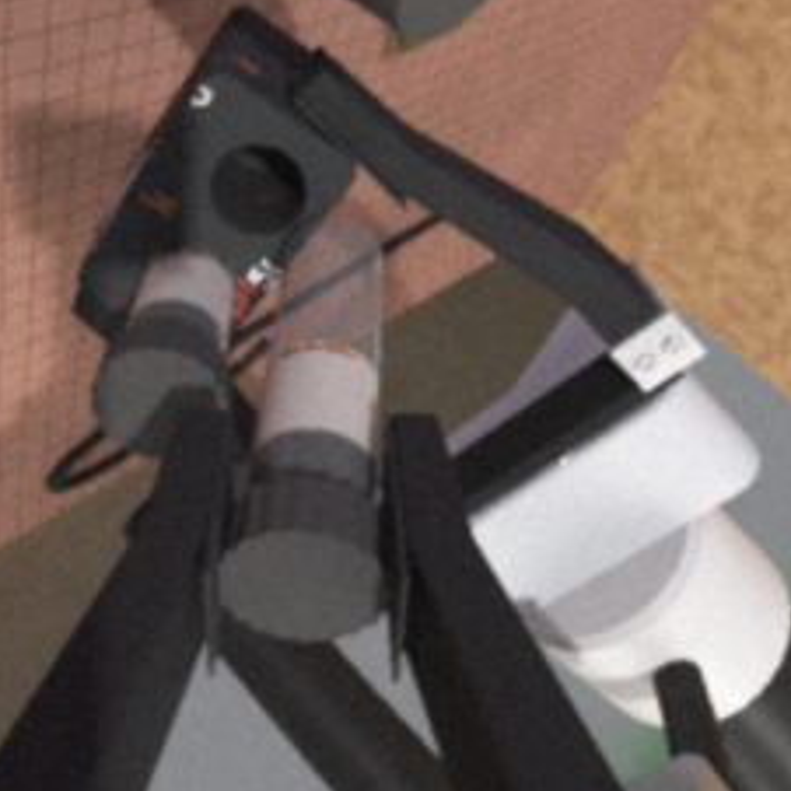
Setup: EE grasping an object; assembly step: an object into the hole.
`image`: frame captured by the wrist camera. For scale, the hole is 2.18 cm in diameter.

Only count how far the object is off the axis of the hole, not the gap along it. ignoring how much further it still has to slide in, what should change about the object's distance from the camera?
make it closer
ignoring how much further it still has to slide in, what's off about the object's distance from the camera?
it's too far
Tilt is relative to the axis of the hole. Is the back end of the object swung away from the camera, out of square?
Yes
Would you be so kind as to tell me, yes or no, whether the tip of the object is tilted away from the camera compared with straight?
No
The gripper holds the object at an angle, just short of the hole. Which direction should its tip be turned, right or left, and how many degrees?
Left, 3.1 degrees
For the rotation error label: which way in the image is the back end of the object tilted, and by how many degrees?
Left, 3.1°
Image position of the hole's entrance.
(258, 190)
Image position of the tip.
(333, 255)
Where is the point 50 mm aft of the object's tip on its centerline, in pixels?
(319, 406)
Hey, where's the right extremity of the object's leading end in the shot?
(375, 258)
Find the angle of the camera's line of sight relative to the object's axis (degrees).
33.3°
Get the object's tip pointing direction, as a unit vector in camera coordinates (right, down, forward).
[0.10, -0.61, 0.79]
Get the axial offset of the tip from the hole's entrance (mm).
6 mm
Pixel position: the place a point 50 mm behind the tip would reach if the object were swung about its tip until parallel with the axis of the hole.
(336, 380)
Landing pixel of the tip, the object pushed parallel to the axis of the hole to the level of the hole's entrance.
(332, 243)
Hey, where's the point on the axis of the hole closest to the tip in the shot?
(256, 202)
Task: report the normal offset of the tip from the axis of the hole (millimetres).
21 mm
